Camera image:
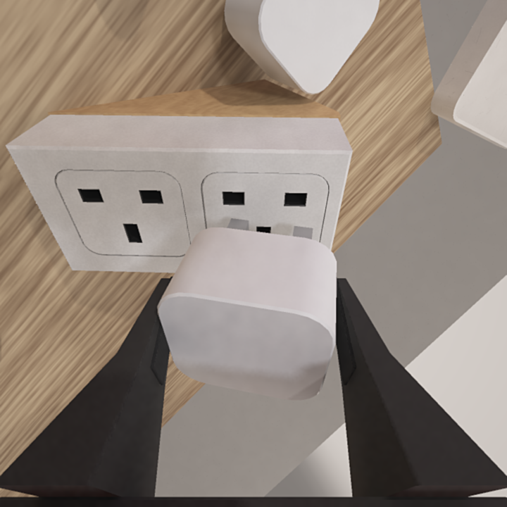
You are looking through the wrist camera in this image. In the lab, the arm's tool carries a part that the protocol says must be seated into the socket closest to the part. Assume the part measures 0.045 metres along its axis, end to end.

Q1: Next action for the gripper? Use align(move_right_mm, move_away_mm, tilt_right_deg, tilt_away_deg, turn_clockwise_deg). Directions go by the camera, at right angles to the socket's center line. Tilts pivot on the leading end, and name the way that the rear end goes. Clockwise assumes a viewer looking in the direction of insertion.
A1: align(-2.5, -5.7, 9, 0, 0)
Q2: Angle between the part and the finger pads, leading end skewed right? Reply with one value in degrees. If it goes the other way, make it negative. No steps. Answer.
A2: 11.5
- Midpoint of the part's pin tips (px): x=270, y=247
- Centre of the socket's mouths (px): x=263, y=220
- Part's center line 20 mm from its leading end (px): x=260, y=287
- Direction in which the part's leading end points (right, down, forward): [0.20, -0.65, 0.73]
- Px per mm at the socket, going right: 2.7
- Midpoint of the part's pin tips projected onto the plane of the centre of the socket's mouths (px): x=270, y=232
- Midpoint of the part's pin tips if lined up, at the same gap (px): x=263, y=235
